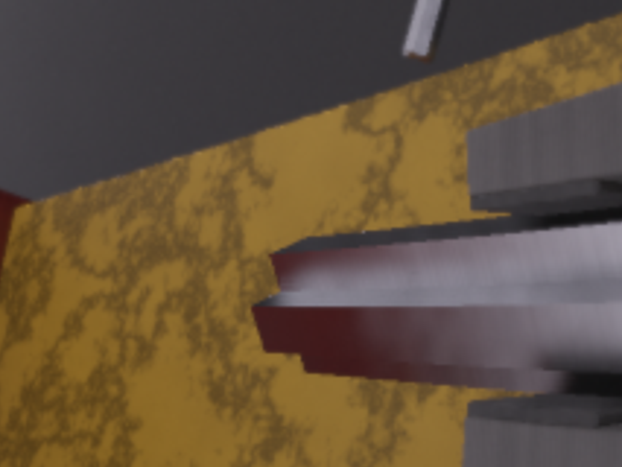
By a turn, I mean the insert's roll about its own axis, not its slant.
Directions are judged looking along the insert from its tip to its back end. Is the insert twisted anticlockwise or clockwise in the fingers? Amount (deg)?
22° clockwise
